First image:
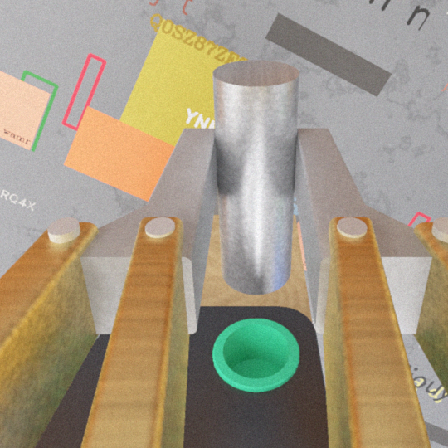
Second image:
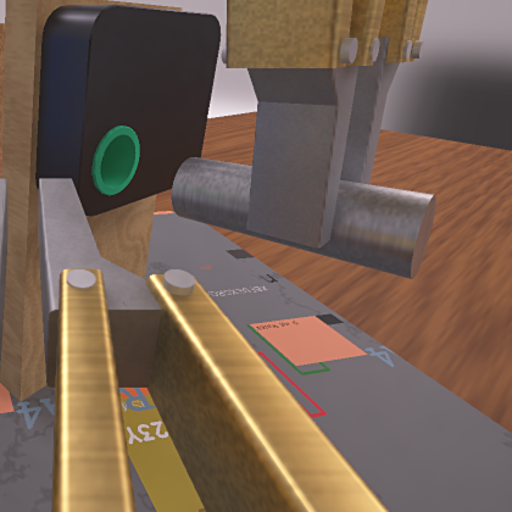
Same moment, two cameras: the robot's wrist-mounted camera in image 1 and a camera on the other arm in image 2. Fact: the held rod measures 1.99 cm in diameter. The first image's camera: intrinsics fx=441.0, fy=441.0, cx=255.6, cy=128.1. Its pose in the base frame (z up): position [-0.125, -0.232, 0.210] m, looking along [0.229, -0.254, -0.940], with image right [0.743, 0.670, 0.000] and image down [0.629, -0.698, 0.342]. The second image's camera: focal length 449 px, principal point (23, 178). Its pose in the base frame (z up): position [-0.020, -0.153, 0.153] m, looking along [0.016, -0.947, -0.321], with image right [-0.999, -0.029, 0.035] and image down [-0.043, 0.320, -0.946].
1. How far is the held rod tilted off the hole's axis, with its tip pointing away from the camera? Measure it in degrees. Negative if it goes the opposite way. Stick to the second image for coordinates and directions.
2
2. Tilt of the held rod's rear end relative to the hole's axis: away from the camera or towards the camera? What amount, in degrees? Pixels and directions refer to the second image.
towards, 2°
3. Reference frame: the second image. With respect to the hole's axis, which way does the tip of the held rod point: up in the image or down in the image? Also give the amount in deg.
down, 5°
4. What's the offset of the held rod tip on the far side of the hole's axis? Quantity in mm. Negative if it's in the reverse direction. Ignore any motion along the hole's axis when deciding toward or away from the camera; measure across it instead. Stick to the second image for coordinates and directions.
0.6
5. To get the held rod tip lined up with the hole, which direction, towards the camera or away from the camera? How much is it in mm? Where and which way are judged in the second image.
towards, 0.6 mm
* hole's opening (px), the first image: (256, 349)
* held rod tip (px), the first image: (256, 268)
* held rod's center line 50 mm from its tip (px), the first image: (256, 105)
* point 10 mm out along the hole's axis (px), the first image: (256, 323)
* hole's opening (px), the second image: (118, 161)
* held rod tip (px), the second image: (188, 187)
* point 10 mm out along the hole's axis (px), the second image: (141, 168)
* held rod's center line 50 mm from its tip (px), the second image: (379, 228)
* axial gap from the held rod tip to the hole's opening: 28.5 mm
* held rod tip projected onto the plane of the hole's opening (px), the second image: (118, 165)
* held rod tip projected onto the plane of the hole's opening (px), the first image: (256, 345)
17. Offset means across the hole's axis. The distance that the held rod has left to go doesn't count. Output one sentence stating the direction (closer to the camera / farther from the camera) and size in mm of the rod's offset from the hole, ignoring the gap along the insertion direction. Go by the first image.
The rod is 1.6 mm farther from the camera.
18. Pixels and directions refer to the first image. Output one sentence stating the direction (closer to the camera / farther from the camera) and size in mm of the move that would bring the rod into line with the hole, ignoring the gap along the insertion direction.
Move it 1.6 mm closer to the camera.
